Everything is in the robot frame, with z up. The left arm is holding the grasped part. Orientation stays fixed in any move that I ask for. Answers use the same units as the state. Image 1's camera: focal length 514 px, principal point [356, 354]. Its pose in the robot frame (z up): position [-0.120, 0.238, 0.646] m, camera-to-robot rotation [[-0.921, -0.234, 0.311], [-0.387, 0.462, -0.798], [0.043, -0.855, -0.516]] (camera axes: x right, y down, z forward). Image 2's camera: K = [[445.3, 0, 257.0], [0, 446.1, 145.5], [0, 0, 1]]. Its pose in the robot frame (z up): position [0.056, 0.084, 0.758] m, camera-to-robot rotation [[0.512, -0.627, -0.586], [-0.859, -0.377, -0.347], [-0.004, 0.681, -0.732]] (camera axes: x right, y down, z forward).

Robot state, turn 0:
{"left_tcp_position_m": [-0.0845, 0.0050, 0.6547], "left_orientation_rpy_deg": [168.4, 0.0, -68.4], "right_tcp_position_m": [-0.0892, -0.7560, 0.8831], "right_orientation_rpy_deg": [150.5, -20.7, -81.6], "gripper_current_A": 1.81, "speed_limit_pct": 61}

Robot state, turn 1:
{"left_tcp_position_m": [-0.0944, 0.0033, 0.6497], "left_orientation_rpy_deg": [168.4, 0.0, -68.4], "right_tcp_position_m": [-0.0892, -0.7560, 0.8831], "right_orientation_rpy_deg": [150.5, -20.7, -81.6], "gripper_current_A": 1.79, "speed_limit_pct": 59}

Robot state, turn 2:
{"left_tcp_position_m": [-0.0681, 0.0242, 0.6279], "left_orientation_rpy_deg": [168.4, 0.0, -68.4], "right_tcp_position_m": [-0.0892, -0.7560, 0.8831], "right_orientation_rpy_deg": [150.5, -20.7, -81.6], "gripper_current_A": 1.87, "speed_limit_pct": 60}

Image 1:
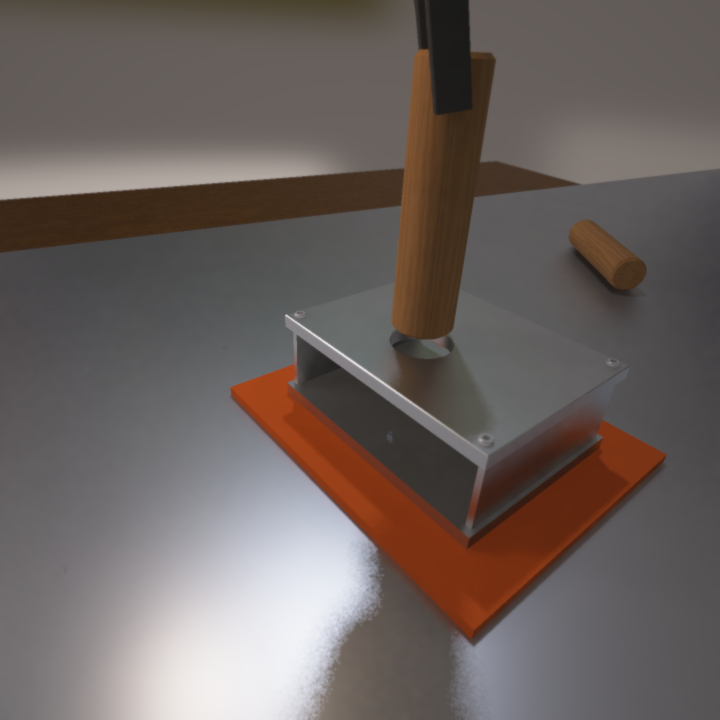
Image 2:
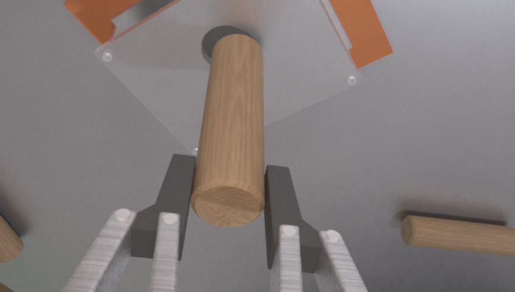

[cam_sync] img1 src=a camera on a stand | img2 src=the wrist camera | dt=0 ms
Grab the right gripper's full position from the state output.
[-0.0892, -0.7560, 0.8831]
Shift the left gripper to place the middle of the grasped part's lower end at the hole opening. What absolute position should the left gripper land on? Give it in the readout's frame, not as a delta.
[-0.0704, 0.0306, 0.6232]
